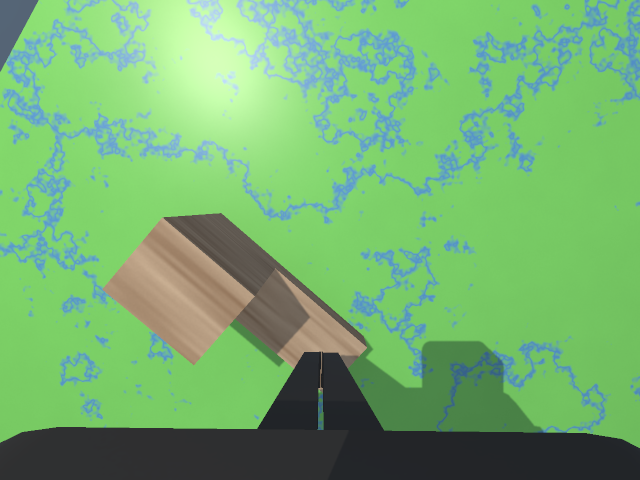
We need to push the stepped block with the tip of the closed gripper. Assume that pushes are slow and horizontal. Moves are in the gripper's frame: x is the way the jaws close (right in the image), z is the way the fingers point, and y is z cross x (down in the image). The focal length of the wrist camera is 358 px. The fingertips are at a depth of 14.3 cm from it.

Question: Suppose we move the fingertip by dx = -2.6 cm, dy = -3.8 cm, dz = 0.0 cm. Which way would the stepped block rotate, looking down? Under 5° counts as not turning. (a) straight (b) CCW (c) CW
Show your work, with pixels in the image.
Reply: The push goes from [321, 356] to [255, 261].
In the image, it goes mostly up.
The center of mass is at [236, 288]. Projected to the push's height, it's at [224, 300].
The push's line passes right of the center of mass.
Pushing up, right of the center of mass, turns it counterclockwise.
Answer: b
